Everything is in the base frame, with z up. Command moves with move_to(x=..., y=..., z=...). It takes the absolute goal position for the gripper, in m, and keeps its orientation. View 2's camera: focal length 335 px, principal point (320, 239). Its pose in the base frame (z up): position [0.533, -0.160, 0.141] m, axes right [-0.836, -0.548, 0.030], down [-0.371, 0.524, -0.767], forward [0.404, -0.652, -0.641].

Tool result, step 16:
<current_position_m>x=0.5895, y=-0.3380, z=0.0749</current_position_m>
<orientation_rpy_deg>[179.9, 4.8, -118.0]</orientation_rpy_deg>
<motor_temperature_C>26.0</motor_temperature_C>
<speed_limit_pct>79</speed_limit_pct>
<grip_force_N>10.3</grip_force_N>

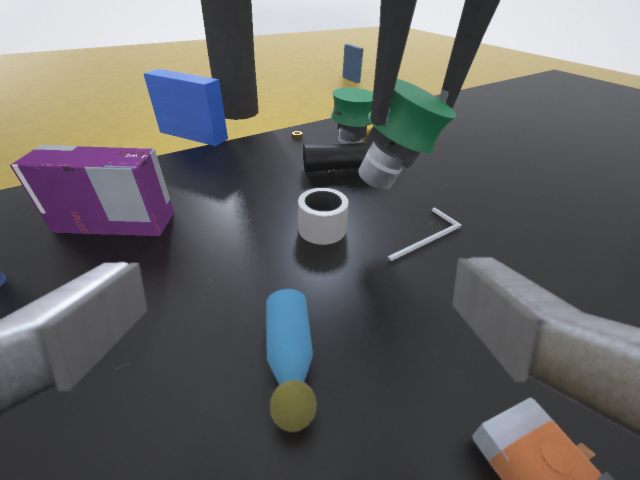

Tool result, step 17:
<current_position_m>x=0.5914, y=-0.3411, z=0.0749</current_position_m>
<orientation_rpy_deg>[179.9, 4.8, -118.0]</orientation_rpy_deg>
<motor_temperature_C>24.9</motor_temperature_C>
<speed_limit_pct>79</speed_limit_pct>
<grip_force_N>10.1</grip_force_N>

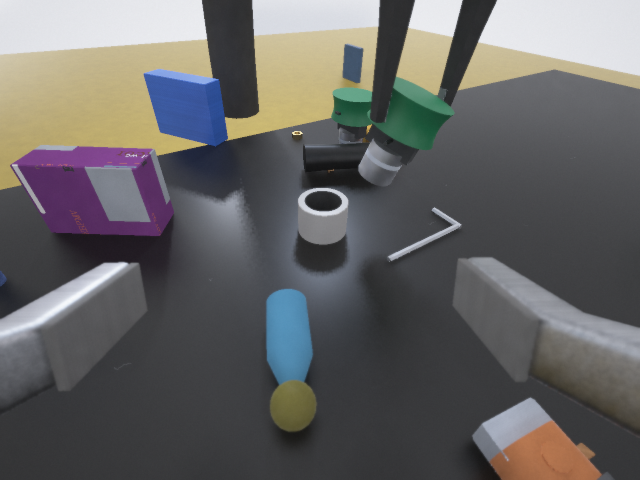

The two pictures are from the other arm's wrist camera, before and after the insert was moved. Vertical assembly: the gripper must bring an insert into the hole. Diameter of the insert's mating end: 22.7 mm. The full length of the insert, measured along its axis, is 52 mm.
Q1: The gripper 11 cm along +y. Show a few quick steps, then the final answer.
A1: Now at x=0.5914, y=-0.3411, z=0.0749
Move by x=0.0000, y=0.1100, z=0.0000
x: 0.5914 + 0.0000 = 0.5914
y: -0.3411 + 0.1100 = -0.2311
z: 0.0749 + 0.0000 = 0.0749
So: move_to(x=0.5914, y=-0.2311, z=0.0749)
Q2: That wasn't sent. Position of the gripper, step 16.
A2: x=0.5895, y=-0.3380, z=0.0749
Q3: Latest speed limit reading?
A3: 79%
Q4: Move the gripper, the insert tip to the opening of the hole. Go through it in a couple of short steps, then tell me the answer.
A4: Now at x=0.5914, y=-0.3411, z=0.0749
Move by x=0.0225, y=0.0226, z=-0.0154
x: 0.5914 + 0.0225 = 0.6139
y: -0.3411 + 0.0226 = -0.3185
z: 0.0749 - 0.0154 = 0.0595
So: move_to(x=0.6139, y=-0.3185, z=0.0595)
